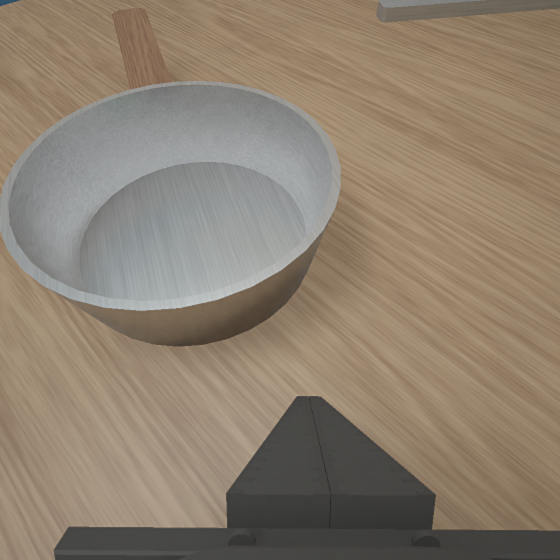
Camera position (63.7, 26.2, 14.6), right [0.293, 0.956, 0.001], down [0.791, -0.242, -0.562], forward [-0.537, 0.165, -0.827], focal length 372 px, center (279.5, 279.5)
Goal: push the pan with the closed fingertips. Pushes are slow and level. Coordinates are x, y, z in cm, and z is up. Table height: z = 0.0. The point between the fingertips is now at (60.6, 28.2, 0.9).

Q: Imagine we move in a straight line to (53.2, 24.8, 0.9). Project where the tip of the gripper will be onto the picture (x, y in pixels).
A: (181, 275)

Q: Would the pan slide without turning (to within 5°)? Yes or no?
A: No
